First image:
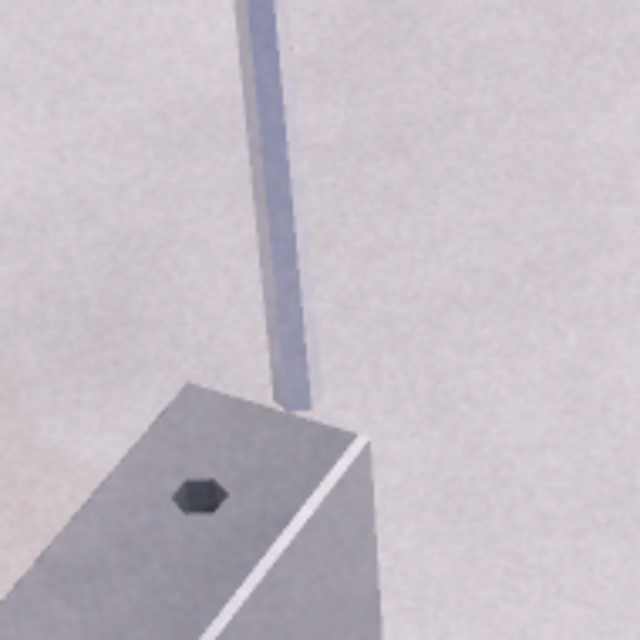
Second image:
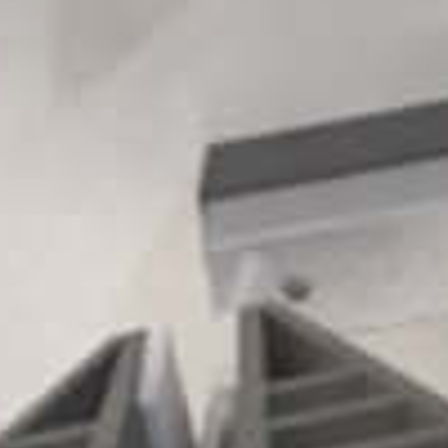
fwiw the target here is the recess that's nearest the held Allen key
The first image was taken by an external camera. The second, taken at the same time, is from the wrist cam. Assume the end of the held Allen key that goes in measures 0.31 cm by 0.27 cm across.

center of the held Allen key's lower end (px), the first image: (298, 400)
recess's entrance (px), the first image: (199, 496)
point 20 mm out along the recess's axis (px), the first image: (173, 250)
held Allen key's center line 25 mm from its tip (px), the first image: (265, 51)
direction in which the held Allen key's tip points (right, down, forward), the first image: [0.11, 0.81, 0.57]
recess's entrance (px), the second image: (297, 288)
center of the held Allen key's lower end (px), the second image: (253, 264)
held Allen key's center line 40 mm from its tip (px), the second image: (222, 412)
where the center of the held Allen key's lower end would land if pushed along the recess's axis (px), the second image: (254, 249)
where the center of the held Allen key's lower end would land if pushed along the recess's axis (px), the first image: (305, 482)
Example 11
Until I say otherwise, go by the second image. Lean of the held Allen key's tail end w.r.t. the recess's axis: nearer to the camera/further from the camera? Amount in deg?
further, 4°
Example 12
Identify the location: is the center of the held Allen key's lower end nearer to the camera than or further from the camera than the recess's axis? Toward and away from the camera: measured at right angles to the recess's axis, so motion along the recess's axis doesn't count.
nearer
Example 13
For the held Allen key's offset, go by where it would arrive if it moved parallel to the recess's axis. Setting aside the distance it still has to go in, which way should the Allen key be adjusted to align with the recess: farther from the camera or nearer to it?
Farther
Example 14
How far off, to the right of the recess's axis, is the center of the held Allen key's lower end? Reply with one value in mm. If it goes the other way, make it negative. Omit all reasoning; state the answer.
-5
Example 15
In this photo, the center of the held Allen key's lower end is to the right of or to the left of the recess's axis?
left
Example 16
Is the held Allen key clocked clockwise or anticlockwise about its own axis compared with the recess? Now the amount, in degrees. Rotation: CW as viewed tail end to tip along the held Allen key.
anticlockwise, 2°
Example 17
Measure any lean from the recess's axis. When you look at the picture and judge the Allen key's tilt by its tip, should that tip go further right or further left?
The tip should go further left.
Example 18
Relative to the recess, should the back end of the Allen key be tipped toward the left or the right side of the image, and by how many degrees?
Toward the right side, 4 degrees
